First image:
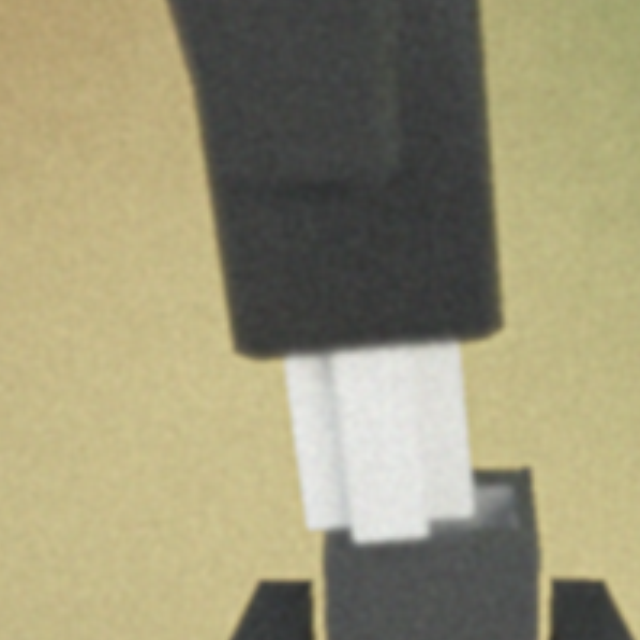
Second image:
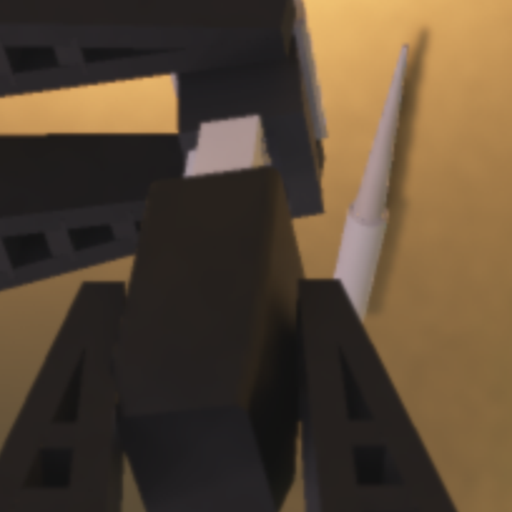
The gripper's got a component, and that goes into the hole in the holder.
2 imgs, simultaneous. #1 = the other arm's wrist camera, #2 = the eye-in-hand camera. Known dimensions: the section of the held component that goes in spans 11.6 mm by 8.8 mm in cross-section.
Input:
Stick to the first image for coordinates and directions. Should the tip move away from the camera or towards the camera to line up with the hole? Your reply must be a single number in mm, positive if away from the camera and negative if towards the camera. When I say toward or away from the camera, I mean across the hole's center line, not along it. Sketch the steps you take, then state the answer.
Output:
The first image: tip at (390, 500), hole at (431, 507)
The second image: tip at (241, 161), hole at (252, 174)
Let g be the gap along the axis, d the offset away from the first image's camera, and s the offset to the right in the first image
s ≈ -2.9 mm
In the first image it looks 0.5 mm out along the axis: 0.91 g + 0.42 d = 0.5
In the second image it looks -1.2 mm across the axis (right is positive): 0.99 d + 0.14 s = -1.2
Solving: g = 0.9 mm, d = -0.8 mm
Answer: 0.8

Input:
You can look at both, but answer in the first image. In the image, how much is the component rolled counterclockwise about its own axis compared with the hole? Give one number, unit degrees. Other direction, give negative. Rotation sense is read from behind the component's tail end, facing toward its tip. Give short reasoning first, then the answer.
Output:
Across its tip, its midline runs from (309, 508) to (471, 493)
Matched to the hole, that would run from (309, 507) to (471, 494)
So it's rolled about 1° counterclockwise
Answer: 1

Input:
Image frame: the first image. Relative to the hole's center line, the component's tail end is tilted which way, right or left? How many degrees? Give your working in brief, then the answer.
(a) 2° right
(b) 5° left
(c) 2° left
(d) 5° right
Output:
Tip at (390, 500)
20 mm back along its center line: (361, 241)
If it were straight, that would be at (387, 230)
The difference has a component of 25.3 px left
At about 14.98 px/mm, that's 25.3 / 14.98 = 1.7 mm
Its tail end leans asin(1.7 / 20) = 5° that way, so its tip points right
Answer: b

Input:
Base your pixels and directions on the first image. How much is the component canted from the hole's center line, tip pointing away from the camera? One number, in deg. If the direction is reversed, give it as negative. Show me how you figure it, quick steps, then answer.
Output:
If it were straight, the component would be seen about 66° from end-on
It's seen about 60° from end-on
Its tail end leans 66 - 60 = 6° towards the camera, so its tip points away from the camera
Answer: 6

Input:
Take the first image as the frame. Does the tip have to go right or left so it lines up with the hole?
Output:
Right

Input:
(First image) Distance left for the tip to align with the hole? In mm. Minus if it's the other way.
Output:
-2.9
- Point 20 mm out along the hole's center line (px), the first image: (430, 239)
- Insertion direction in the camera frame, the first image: [-0.01, 0.90, 0.44]
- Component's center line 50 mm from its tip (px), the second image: (198, 469)
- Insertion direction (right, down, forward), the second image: [-0.03, -0.65, 0.76]
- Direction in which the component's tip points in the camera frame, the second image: [0.09, -0.60, 0.79]
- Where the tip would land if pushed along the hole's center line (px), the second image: (240, 156)
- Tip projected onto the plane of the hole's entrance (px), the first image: (390, 512)

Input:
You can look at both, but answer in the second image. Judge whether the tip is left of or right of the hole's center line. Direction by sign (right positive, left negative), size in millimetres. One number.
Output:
-1.3

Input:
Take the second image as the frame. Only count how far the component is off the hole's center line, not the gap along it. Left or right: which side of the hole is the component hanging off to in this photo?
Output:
left

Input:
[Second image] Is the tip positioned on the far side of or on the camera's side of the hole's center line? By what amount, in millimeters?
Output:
Camera's side, 2.8 mm

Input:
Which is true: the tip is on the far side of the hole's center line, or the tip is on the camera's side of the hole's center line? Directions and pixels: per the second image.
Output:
Camera's side
